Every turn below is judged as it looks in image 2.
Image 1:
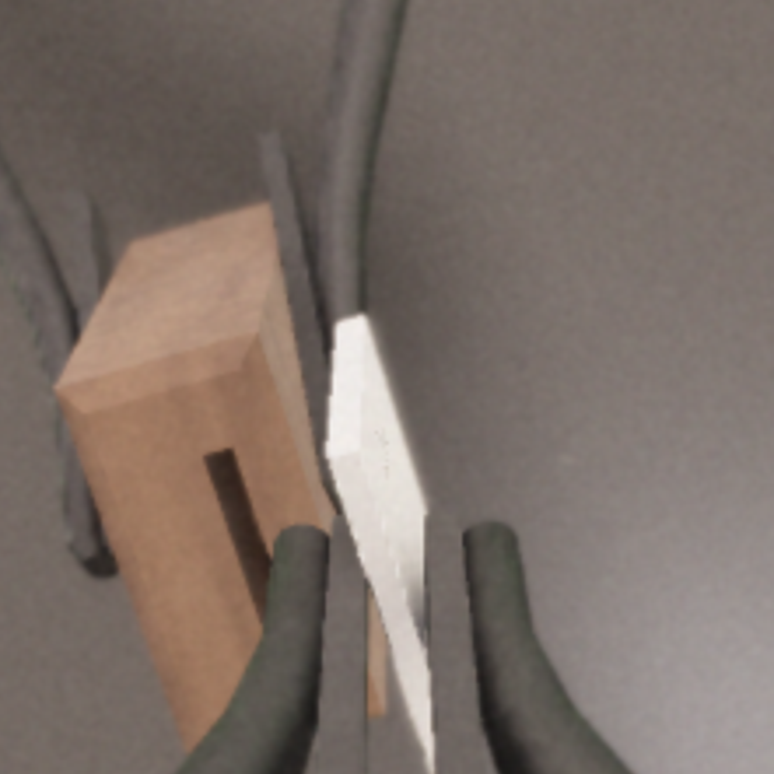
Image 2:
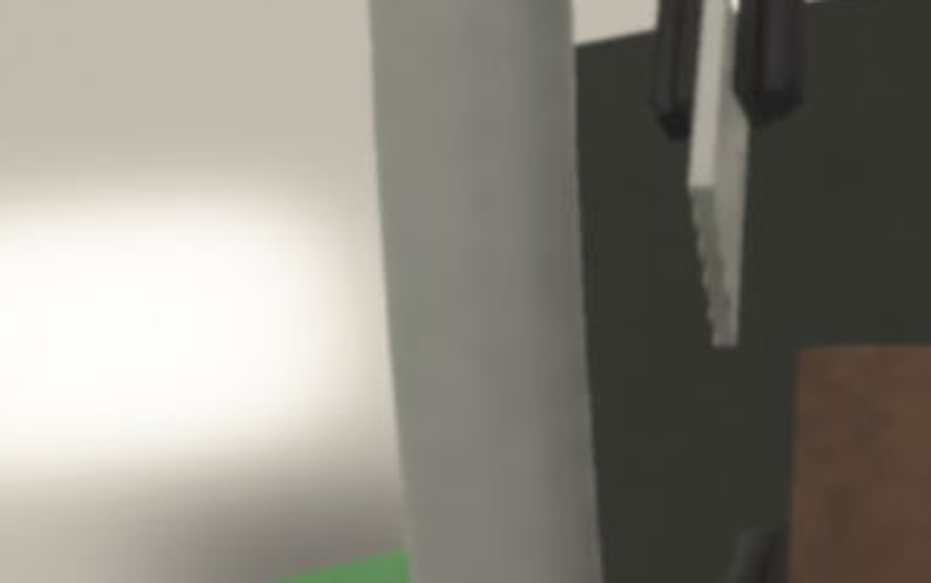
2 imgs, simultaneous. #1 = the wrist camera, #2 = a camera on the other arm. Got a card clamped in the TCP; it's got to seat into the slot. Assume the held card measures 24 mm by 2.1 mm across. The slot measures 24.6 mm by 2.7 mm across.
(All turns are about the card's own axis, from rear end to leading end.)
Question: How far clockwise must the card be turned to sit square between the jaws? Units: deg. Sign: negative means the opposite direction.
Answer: -16
